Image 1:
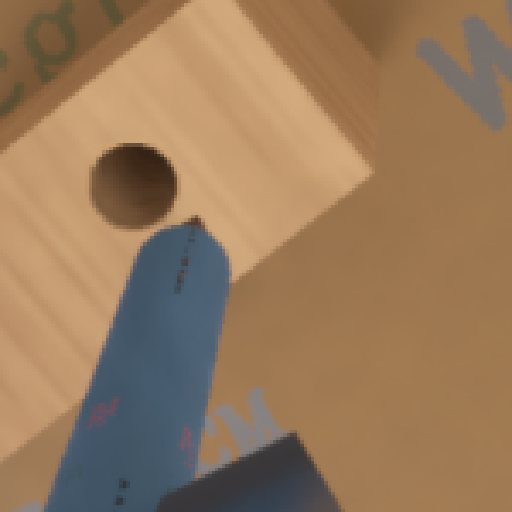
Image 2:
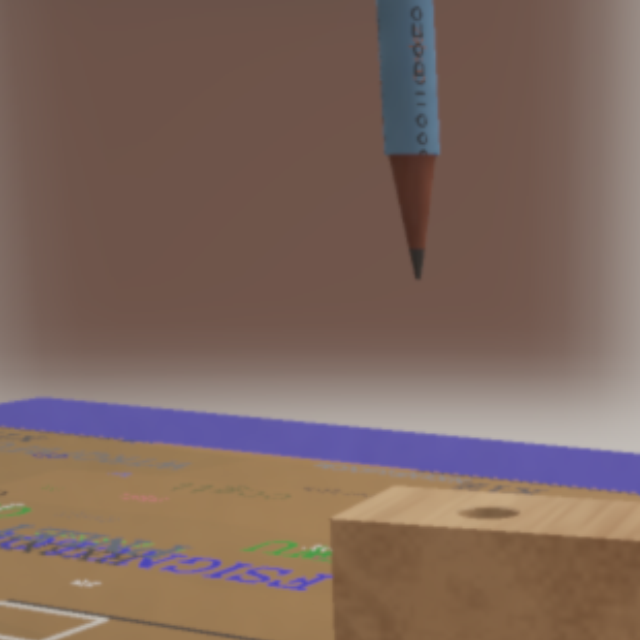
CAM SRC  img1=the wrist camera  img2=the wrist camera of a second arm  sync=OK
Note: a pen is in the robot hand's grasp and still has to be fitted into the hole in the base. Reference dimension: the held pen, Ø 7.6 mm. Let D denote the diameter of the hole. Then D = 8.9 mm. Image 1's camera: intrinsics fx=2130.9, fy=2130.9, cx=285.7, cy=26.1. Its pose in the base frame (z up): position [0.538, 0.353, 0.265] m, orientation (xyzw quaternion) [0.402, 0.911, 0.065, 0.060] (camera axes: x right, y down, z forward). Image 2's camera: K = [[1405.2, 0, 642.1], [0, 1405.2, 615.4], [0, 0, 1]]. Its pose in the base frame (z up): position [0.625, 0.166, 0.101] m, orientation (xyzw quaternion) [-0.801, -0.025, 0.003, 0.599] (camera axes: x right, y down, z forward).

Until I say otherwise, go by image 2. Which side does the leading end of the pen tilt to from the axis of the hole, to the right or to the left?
Right

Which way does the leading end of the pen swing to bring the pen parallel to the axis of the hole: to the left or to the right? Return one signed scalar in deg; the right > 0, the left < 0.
-2

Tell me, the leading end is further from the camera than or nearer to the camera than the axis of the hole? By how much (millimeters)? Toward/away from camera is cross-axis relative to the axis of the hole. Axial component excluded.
5.4 mm further

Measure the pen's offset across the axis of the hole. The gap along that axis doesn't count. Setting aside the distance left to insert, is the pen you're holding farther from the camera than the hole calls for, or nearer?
Farther
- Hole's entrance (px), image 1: [133, 186]
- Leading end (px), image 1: [196, 220]
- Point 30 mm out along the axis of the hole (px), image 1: [89, 269]
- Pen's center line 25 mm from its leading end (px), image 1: [174, 301]
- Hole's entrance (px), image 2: [488, 512]
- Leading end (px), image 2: [418, 279]
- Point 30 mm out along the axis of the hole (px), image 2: [487, 303]
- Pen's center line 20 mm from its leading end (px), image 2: [411, 131]
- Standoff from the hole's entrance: 32.7 mm
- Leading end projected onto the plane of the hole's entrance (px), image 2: [422, 504]
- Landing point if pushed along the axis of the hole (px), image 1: [228, 136]

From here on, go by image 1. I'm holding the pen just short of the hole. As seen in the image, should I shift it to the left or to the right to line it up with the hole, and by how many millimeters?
To the left, 9.7 mm

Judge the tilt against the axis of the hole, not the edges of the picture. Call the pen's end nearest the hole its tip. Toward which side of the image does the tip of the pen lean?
Left

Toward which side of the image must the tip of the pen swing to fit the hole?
Right
